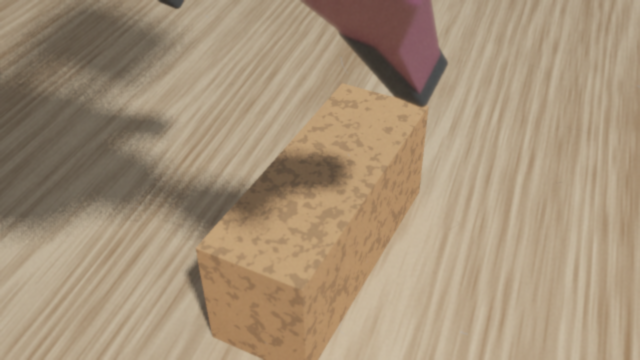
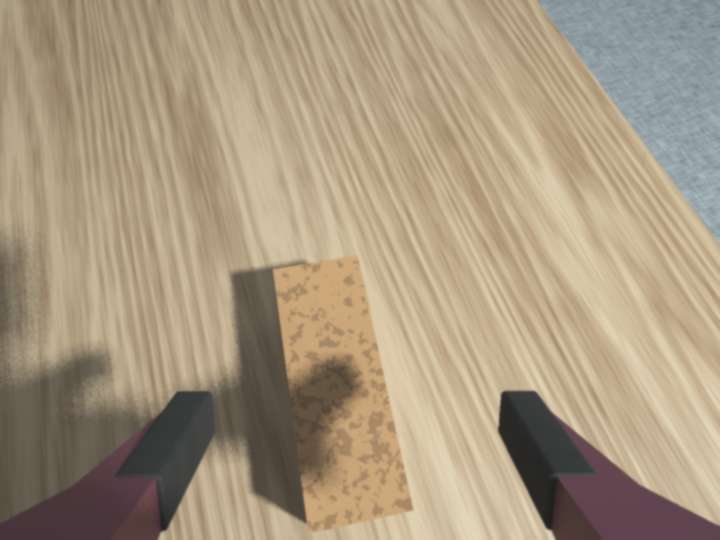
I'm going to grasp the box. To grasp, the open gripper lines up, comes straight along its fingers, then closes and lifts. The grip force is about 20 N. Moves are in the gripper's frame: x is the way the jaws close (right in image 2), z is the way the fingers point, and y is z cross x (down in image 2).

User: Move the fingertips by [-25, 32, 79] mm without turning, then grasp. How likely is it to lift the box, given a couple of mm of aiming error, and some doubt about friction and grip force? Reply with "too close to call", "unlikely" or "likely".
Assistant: unlikely

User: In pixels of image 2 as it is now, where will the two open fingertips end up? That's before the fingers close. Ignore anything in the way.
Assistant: [212, 384] and [378, 383]

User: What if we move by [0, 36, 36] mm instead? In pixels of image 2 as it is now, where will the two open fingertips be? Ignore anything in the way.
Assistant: [253, 455] and [460, 455]

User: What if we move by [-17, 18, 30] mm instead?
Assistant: [188, 415] and [410, 415]

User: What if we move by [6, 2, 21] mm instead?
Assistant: [258, 380] and [500, 379]

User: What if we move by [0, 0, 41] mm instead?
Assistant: [250, 345] and [462, 345]
